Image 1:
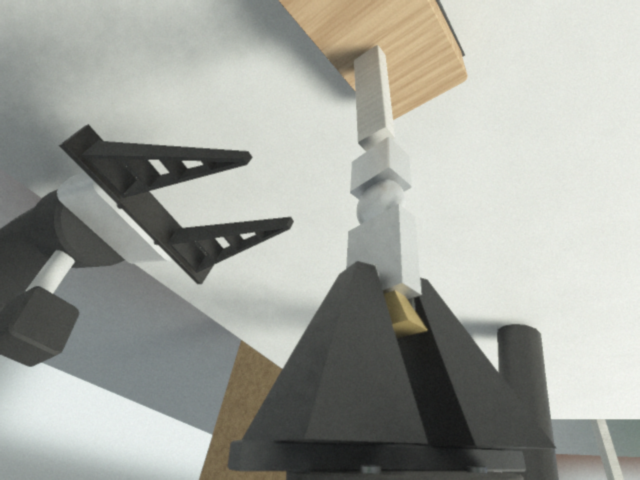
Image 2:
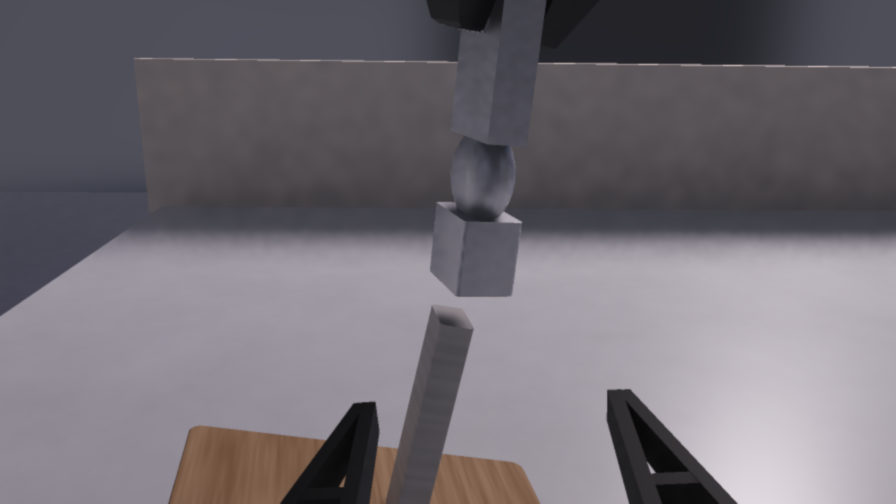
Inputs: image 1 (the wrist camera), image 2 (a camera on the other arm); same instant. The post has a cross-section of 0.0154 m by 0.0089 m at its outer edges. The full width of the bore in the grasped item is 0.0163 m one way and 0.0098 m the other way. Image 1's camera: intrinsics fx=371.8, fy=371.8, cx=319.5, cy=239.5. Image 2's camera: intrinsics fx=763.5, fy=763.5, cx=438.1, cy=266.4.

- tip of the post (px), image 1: [376, 140]
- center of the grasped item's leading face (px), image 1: [380, 159]
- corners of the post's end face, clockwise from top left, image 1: [356, 142], [386, 126], [395, 138], [367, 153]
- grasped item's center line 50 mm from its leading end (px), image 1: [380, 251]
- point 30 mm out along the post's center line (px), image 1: [380, 193]
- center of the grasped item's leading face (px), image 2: [469, 283]
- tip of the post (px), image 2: [452, 316]
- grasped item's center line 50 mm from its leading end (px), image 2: [492, 84]
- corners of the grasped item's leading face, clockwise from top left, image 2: [428, 270], [481, 271], [513, 297], [455, 297]
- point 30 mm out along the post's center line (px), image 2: [479, 204]
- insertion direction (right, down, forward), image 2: [-0.22, 0.94, 0.25]
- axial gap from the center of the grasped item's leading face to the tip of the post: 10 mm
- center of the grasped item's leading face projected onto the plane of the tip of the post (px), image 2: [460, 317]
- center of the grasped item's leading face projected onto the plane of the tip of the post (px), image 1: [378, 143]
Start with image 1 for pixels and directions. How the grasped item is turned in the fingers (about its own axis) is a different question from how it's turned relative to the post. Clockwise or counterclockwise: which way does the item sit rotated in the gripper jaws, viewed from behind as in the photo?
Clockwise
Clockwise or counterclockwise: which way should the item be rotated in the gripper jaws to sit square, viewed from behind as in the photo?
Counterclockwise
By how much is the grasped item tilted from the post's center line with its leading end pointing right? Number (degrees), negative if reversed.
3.0
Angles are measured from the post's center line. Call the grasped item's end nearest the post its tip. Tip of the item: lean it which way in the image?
Left
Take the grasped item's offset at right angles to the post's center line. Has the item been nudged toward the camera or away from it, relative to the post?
Away from it
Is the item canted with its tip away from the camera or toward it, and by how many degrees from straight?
Tip away from the camera, 6.4°
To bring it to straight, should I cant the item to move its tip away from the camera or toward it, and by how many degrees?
Tip toward the camera, 6.4°
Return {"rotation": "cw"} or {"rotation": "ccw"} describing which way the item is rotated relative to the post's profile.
{"rotation": "ccw"}
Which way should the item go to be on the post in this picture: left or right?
left
